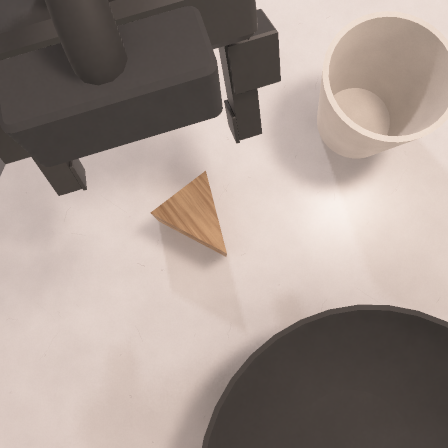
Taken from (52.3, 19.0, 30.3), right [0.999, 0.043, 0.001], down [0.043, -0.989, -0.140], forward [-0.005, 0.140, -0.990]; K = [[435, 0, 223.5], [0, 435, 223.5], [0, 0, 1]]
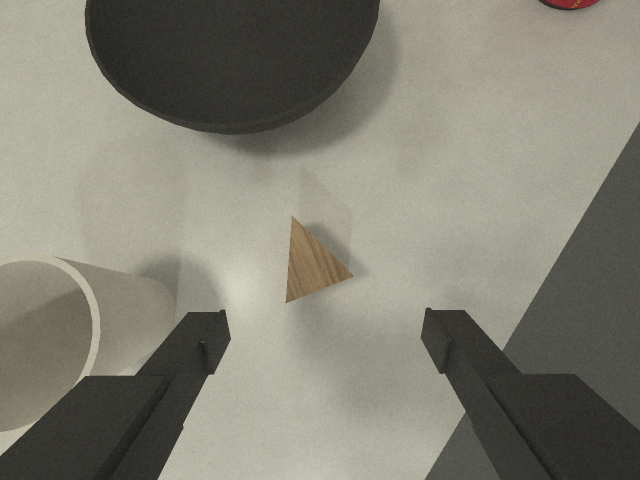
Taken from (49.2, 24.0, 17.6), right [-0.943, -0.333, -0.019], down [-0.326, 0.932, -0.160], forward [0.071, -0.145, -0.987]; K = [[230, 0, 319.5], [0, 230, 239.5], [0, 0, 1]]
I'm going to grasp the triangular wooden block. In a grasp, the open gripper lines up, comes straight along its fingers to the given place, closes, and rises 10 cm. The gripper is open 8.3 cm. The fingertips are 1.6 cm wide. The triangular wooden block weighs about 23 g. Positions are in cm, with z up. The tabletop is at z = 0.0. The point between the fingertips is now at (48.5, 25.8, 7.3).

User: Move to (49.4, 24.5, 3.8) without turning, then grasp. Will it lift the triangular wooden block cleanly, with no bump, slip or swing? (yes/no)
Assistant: no

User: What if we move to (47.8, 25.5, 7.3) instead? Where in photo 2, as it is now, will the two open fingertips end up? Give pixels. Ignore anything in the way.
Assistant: (247, 322) and (442, 321)

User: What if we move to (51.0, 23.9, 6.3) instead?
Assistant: (206, 265) and (374, 263)

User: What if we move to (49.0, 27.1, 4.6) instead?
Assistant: (232, 335) and (386, 334)

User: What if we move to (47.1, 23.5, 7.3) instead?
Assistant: (277, 283) and (467, 281)
